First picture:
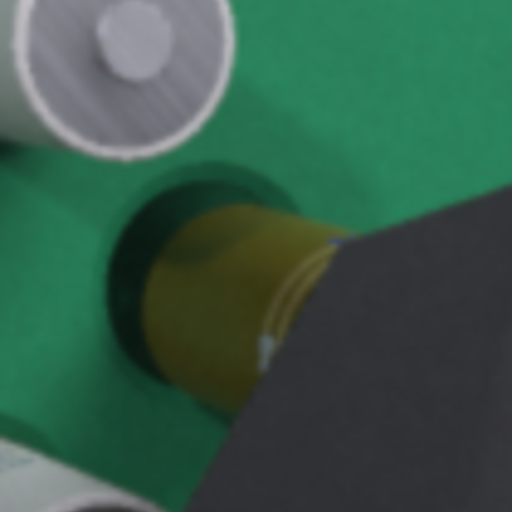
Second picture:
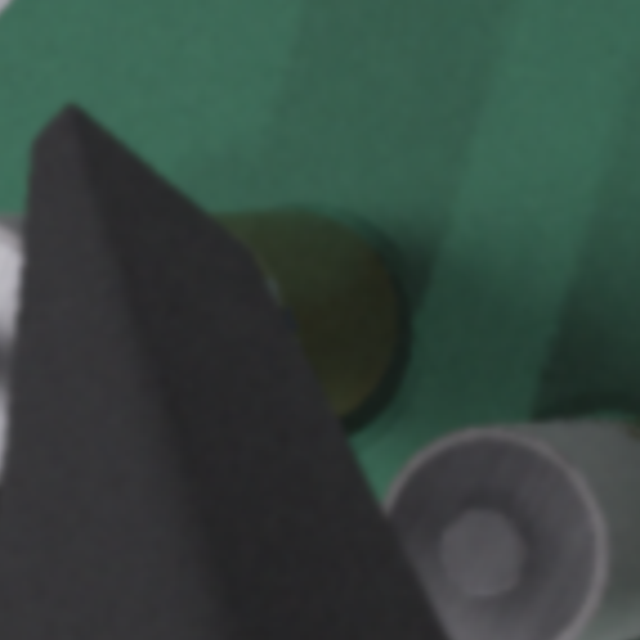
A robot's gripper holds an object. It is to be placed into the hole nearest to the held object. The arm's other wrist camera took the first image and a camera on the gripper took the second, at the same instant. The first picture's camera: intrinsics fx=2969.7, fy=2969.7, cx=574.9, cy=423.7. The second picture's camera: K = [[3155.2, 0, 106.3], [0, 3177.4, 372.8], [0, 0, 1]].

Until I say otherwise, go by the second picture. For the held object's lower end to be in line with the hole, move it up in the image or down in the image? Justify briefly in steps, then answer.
Leading end at (296, 318), hole at (303, 334)
Gap along the axis ≈ 3.1 mm
Pushed straight in, it lands at (314, 318)
Its miss has a component of 16.1 px up in the image
Scale that way ≈ 14.96 px/mm
Offset = 16.1 / 14.96 = 1.1 mm
Answer: down
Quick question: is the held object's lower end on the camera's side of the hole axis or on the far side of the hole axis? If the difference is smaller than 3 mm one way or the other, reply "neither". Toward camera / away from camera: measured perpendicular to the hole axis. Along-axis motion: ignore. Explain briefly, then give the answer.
The second picture: leading end at (296, 318), hole at (303, 334)
The first picture: leading end at (237, 306), hole at (208, 287)
Let g be the gap along the axis, d the offset away from the second picture's camera, and s the offset downward in the second picture
s ≈ -1.1 mm
In the second picture it looks 0.5 mm out along the axis: 0.38 g + 0.93 d + 0.01 s = 0.5
In the first picture it looks 2.3 mm out along the axis: 0.44 g + 0.03 d - 0.9 s = 2.3
Solving: g = 3.0 mm, d = -0.7 mm
Answer: neither
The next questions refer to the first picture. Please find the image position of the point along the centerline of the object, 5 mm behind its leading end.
(266, 316)
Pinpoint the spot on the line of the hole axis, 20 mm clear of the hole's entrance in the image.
(340, 322)
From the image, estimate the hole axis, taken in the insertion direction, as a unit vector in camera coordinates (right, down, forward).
[-0.53, -0.15, 0.83]
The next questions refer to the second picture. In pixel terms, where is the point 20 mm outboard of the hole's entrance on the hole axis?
(180, 333)
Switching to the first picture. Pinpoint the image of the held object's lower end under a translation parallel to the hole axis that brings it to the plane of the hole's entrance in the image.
(218, 301)
